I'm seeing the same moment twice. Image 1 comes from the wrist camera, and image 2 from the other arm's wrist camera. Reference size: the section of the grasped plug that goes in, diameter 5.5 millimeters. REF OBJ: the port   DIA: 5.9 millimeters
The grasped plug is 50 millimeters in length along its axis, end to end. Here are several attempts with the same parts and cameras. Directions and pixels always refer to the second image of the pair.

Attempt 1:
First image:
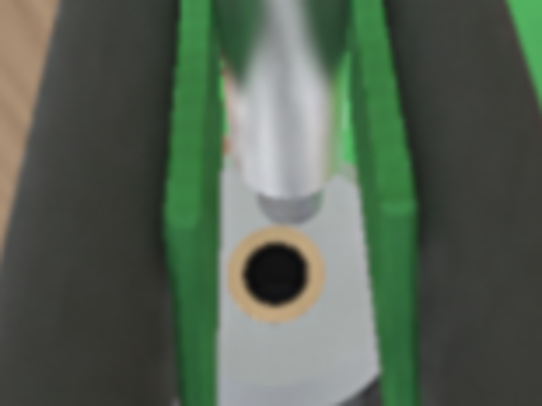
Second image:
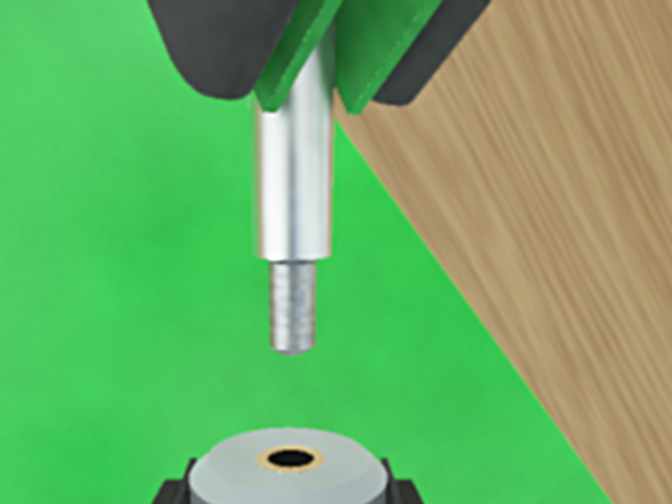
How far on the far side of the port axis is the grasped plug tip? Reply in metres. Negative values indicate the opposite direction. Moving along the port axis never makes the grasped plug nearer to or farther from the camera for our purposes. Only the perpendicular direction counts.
0.002

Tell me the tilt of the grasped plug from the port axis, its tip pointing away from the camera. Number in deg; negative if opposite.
0
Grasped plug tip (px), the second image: [292, 351]
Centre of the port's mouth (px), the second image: [290, 458]

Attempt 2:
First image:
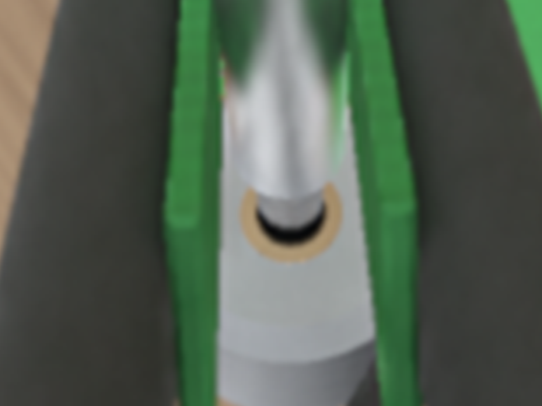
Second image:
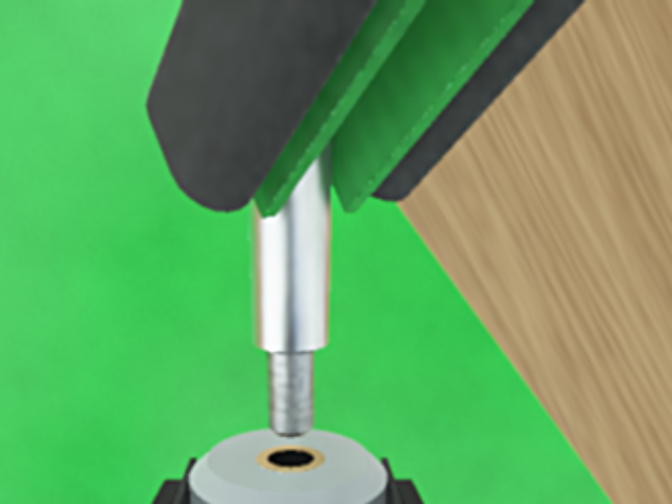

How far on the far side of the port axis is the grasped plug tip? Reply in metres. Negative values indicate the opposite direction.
0.000

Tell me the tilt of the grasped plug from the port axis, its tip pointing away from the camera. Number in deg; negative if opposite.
0
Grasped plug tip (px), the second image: [290, 431]
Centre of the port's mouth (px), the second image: [290, 458]

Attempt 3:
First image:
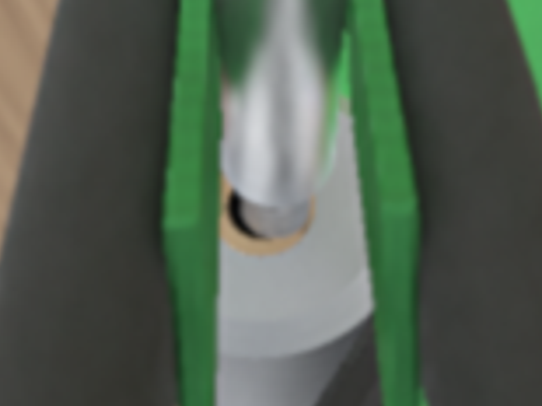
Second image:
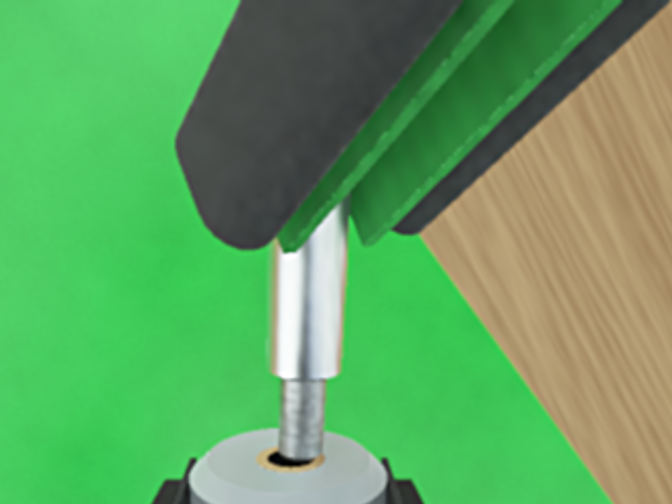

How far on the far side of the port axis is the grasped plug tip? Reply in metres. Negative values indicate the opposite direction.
0.000

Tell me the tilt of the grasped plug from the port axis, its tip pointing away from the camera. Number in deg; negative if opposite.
-1
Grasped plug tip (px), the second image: [300, 456]
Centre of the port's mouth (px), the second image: [290, 458]

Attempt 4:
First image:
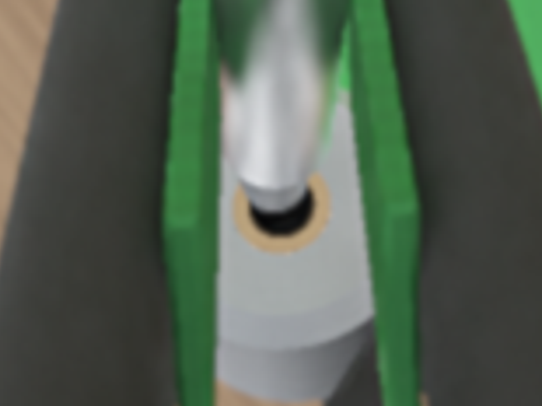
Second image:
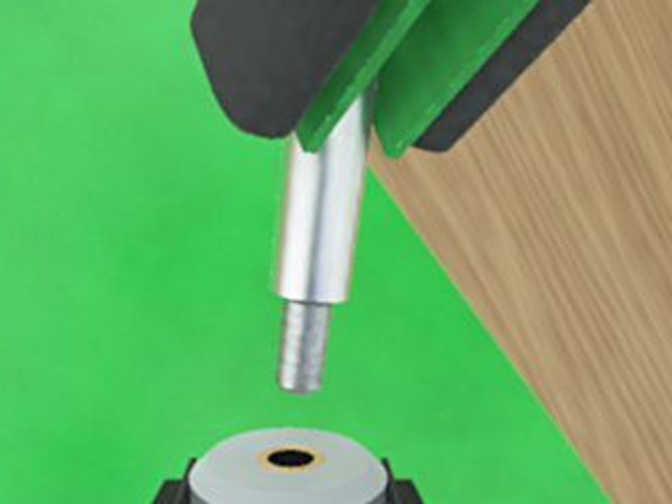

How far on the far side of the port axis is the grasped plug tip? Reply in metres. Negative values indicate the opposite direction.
-0.001

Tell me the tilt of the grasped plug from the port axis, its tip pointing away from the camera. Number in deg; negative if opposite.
-1
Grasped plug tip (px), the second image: [297, 389]
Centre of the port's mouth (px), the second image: [290, 458]
